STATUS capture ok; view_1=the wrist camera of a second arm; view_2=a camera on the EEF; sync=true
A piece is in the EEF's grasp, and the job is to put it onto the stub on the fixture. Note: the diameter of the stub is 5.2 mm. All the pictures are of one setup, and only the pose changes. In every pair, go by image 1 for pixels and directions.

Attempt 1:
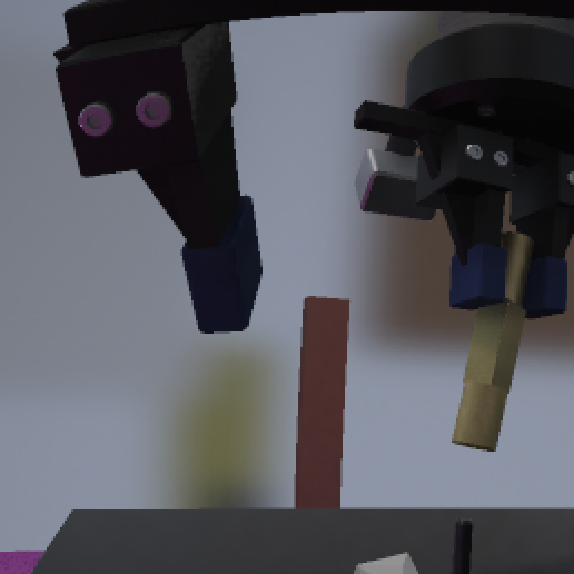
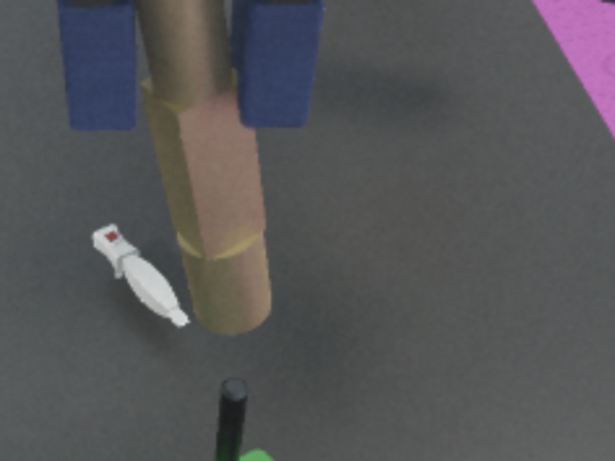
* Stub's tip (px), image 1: (464, 519)

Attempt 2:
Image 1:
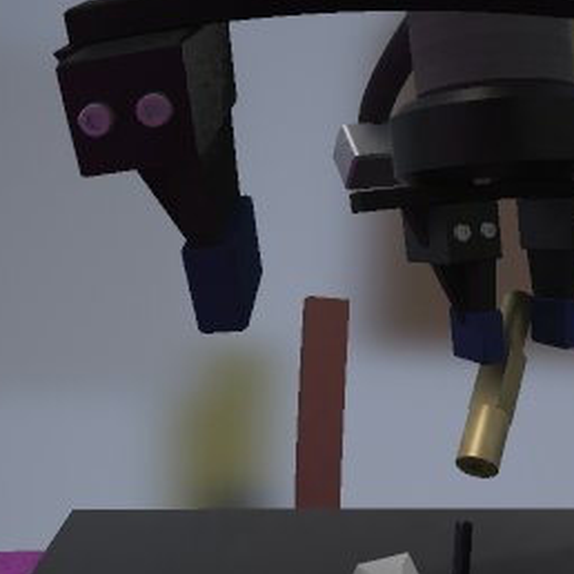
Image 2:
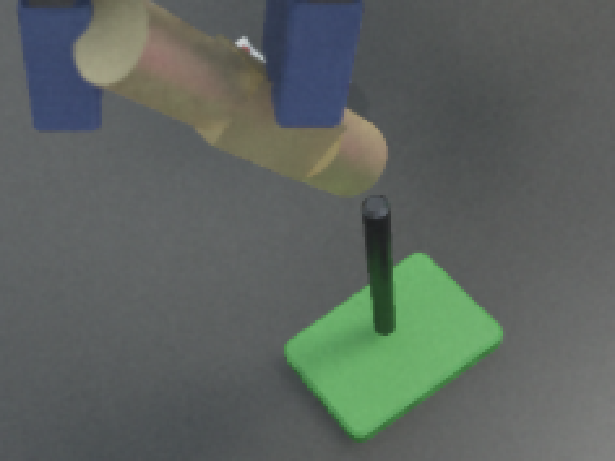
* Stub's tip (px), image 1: (464, 519)

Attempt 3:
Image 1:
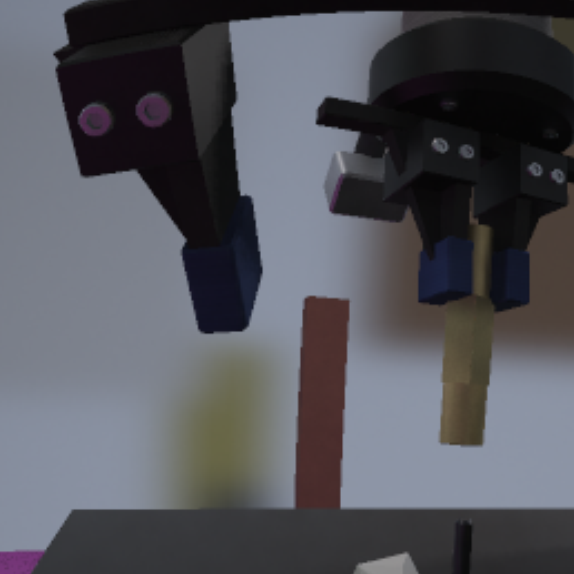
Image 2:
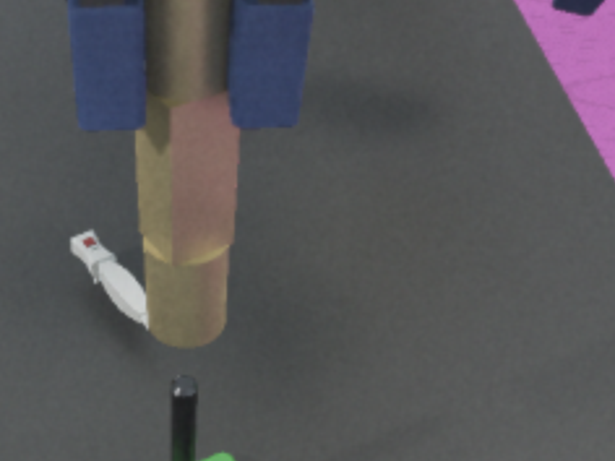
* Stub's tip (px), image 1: (464, 519)
